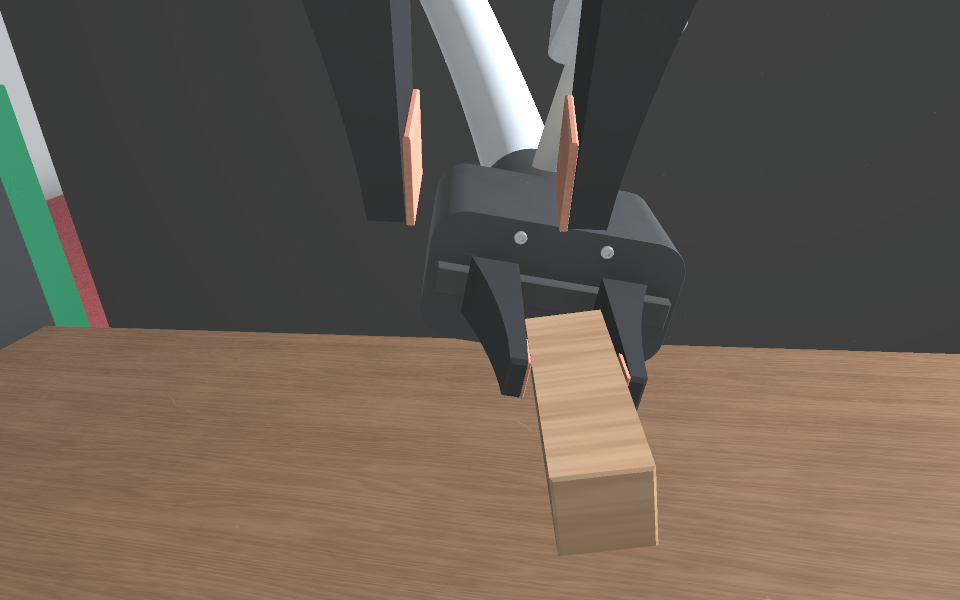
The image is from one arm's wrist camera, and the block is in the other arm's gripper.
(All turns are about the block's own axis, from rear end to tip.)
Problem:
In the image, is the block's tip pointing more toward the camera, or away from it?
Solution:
Toward
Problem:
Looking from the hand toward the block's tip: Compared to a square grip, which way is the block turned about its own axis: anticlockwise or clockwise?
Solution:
Clockwise
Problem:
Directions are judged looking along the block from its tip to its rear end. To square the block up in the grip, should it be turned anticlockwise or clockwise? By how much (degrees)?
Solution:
Clockwise, 18°
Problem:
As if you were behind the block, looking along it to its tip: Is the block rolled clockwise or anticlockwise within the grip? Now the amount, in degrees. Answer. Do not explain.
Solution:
Clockwise, 18°
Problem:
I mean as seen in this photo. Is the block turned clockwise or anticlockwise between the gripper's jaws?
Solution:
Anticlockwise
